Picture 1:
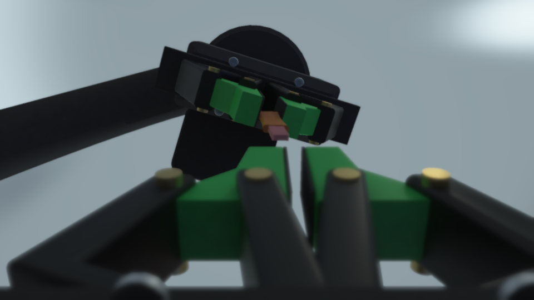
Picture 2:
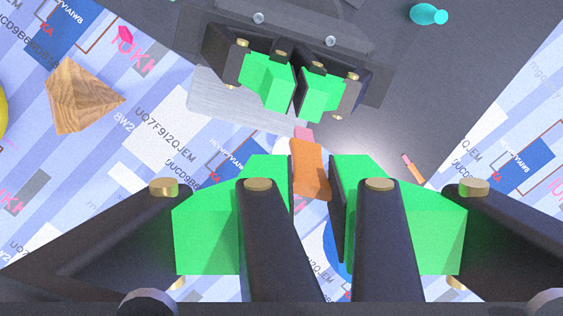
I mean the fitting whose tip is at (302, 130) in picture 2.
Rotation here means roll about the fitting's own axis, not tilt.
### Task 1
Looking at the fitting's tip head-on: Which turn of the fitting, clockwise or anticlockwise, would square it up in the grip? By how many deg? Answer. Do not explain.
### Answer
Clockwise, 15°
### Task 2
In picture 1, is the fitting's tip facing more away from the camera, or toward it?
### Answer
Toward
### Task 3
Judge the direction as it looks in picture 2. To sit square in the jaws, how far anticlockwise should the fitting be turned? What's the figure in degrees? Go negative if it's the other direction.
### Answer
15
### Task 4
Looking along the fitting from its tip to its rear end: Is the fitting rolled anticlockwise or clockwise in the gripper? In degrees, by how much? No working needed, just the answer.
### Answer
Anticlockwise, 15°
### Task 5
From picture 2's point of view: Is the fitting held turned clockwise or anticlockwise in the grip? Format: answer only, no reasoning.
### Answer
Clockwise
